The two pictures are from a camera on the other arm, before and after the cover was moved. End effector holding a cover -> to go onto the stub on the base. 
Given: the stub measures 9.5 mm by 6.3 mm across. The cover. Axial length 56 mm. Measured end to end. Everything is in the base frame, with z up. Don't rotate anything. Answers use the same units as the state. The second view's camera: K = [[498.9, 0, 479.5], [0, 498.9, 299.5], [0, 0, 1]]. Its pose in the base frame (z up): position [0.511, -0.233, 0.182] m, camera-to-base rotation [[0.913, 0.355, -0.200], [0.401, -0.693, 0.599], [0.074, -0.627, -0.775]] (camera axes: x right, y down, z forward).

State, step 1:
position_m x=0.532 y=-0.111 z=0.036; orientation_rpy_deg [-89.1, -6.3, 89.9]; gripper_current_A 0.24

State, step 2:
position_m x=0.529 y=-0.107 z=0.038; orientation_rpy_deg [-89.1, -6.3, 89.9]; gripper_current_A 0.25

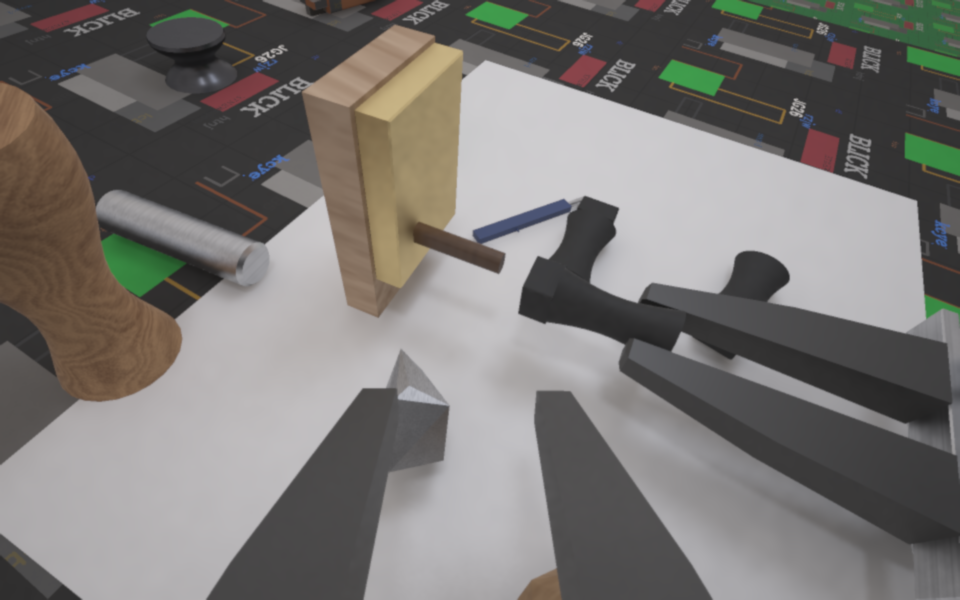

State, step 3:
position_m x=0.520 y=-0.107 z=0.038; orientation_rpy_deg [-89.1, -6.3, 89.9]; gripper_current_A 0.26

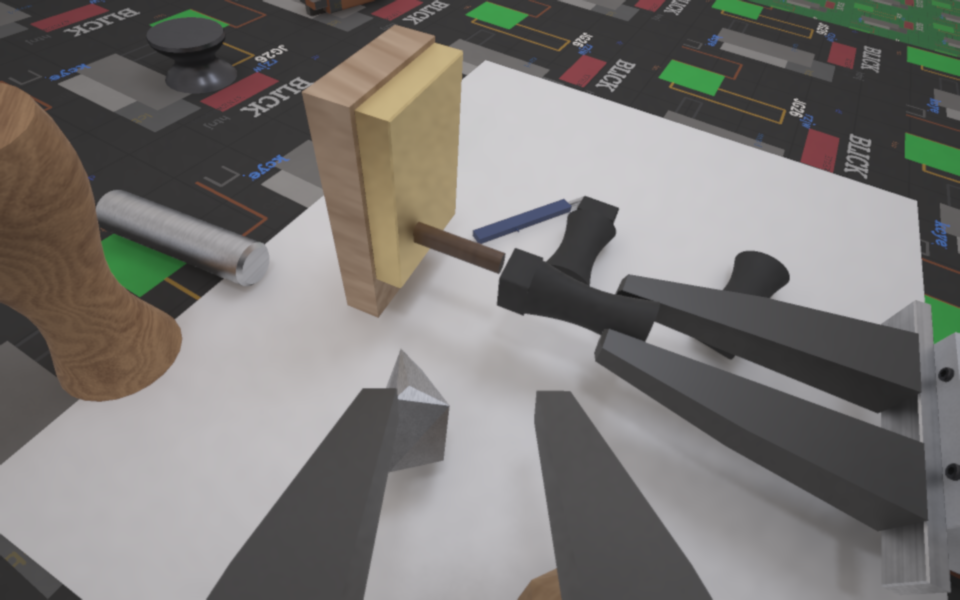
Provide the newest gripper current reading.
0.26 A
